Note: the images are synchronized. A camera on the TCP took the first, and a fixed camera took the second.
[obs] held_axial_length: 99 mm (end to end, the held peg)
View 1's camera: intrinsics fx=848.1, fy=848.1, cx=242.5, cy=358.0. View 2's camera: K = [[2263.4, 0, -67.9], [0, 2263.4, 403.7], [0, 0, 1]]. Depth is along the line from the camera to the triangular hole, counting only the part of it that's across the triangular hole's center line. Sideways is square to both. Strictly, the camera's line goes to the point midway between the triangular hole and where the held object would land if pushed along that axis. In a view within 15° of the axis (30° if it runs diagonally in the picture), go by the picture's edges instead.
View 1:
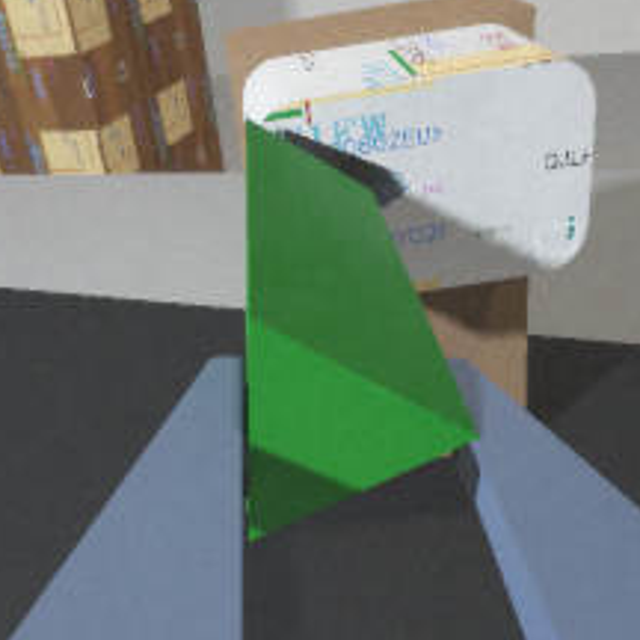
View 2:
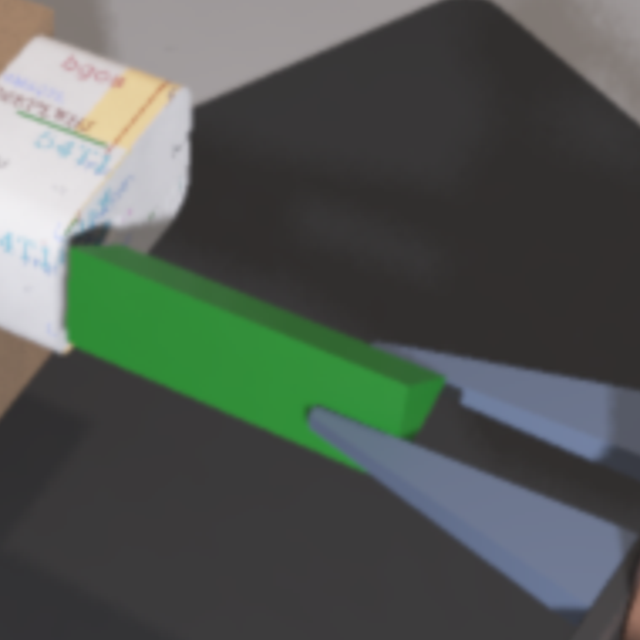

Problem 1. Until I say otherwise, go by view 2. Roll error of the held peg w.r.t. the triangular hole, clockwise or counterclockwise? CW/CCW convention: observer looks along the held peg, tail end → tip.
Clockwise
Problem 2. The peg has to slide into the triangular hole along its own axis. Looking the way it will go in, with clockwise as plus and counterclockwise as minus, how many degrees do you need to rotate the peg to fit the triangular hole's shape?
-8°
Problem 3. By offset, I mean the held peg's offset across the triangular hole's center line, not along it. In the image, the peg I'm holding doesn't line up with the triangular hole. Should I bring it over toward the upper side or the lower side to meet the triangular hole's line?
upper
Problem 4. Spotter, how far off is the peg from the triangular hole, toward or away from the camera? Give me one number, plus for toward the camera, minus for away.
+11.4 mm
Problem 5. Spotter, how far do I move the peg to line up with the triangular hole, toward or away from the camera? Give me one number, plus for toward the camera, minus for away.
-11.4 mm
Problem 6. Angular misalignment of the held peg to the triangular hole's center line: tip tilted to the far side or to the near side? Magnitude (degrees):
3° to the far side
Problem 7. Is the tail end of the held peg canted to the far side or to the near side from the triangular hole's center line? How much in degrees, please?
3° to the near side
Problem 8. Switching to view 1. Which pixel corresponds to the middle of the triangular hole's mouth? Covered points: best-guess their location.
(336, 196)
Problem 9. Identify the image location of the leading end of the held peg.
(287, 190)
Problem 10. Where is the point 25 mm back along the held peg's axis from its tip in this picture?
(293, 228)
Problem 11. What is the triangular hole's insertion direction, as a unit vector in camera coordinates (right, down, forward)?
[-0.05, -0.51, 0.86]
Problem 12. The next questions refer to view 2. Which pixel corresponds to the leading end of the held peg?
(85, 278)
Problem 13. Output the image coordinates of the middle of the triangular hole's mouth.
(88, 258)
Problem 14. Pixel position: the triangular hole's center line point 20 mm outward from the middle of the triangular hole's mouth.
(151, 284)
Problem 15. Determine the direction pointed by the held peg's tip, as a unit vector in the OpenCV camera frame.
[-0.82, -0.38, 0.43]
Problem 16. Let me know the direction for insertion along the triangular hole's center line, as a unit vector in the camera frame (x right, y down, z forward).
[-0.84, -0.38, 0.39]
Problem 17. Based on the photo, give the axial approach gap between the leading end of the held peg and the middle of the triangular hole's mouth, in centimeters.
0.58
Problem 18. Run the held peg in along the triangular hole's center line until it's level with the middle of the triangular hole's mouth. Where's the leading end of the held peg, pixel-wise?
(67, 270)
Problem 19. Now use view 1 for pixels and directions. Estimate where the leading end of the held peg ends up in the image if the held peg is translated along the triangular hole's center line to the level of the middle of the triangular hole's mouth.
(285, 181)
